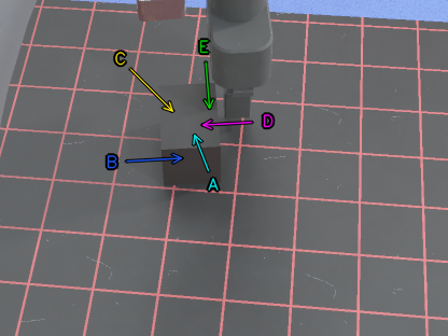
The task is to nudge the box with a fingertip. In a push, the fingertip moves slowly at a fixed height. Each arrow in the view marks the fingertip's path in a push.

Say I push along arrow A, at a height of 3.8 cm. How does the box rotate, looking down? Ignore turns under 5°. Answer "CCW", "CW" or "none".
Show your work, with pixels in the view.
The push goes from (208, 171) to (194, 135).
In the view, it goes mostly up.
The center of mass is at (189, 134). Projected to the push's height, it's at (189, 122).
The push's line passes through the center of mass.
Pushing up, through the center of mass, slides it with almost no turn.
Answer: none
